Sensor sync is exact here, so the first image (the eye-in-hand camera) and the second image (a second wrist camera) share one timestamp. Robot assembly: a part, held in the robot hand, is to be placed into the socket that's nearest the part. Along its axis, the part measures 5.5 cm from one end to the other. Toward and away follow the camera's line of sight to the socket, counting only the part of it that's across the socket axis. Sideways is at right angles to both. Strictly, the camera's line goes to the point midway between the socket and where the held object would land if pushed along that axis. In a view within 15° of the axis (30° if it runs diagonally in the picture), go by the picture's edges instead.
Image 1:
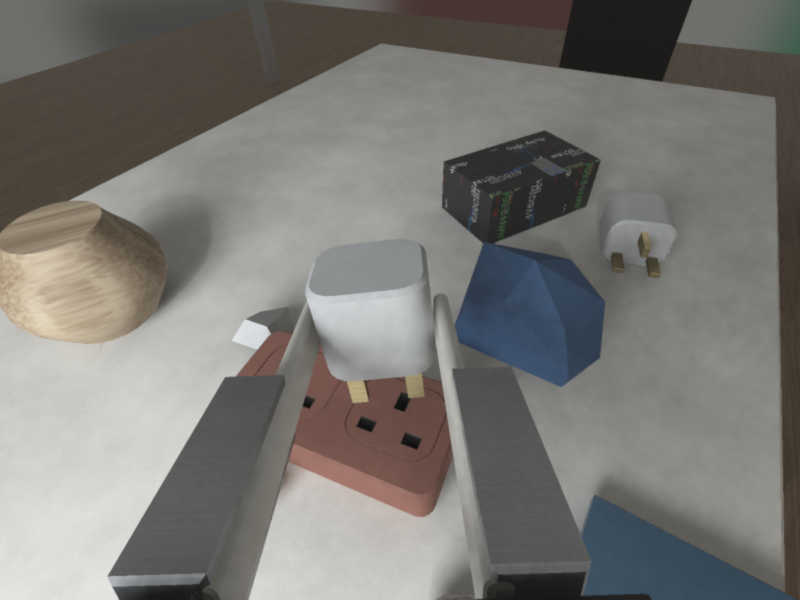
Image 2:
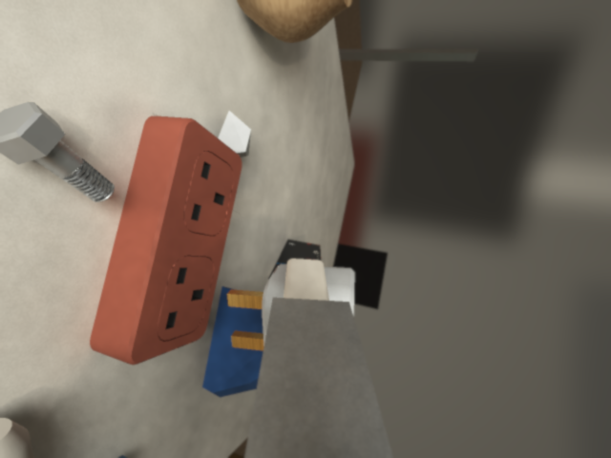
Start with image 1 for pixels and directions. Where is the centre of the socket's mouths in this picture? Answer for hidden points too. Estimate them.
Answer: (396, 414)

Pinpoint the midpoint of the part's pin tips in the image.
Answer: (389, 378)

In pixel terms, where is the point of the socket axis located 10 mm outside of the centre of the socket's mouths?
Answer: (395, 403)

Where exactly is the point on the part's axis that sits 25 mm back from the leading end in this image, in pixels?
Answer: (380, 333)

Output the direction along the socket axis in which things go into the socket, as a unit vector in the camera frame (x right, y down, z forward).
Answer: [0.03, 0.71, 0.71]

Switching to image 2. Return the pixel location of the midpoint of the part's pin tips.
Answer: (238, 307)

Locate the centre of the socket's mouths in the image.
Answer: (188, 296)

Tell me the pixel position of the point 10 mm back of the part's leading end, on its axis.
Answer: (258, 309)

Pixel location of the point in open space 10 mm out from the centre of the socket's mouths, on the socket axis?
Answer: (205, 300)

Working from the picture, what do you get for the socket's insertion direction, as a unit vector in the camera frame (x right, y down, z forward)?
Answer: [-0.95, -0.17, 0.27]

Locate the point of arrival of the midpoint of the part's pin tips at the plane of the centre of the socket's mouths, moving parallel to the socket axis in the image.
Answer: (187, 293)

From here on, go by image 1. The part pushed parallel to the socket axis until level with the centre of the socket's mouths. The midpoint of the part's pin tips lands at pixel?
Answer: (392, 416)

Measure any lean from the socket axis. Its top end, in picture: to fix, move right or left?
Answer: right

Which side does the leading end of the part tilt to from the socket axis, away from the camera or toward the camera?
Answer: toward

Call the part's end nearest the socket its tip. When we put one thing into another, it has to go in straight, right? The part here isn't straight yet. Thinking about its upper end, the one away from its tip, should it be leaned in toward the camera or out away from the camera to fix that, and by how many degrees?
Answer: In toward the camera, 9 degrees.

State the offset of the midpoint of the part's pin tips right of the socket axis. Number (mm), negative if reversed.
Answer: -2.0

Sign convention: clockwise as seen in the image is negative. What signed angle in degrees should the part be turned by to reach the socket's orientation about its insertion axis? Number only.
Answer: -24

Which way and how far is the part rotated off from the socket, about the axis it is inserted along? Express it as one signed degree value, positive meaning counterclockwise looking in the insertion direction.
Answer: +24°

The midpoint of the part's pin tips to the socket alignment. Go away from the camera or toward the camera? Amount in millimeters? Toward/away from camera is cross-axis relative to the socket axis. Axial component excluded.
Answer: 0.7 mm away

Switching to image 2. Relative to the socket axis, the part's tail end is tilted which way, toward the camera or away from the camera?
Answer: away
